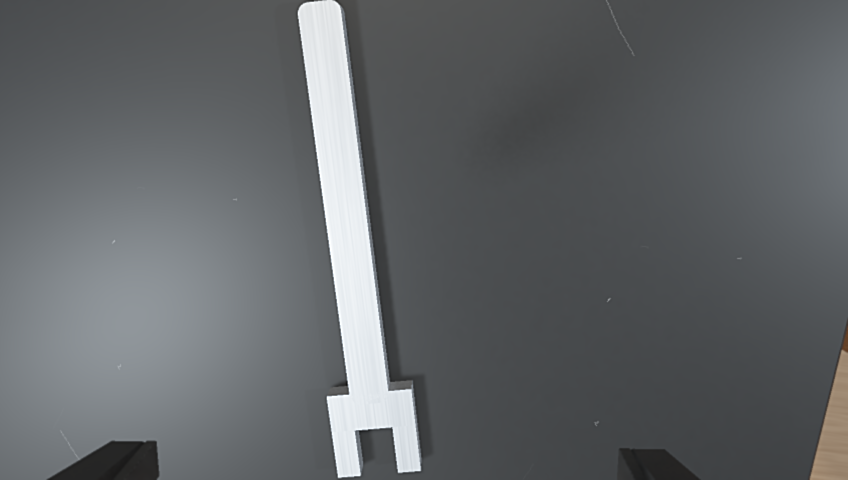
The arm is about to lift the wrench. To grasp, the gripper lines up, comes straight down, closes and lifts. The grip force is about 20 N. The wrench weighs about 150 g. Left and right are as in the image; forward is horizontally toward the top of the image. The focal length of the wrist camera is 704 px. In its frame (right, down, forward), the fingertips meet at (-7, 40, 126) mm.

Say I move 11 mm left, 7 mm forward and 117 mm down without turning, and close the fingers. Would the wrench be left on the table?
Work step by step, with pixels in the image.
Open fingertips: (260, 265) and (501, 267)
Their height above the table: 5 mm
Way in: clear.
The fingers overlap it by 3 mm from their tips.
Width at the pads: 14 mm
Once gripped, the pads press on it head-on.
Weight: about 150 g
Center of mass: (355, 272), 2 mm horizontally from the middle of where it's gripped
The pads can hold that.
Answer: No
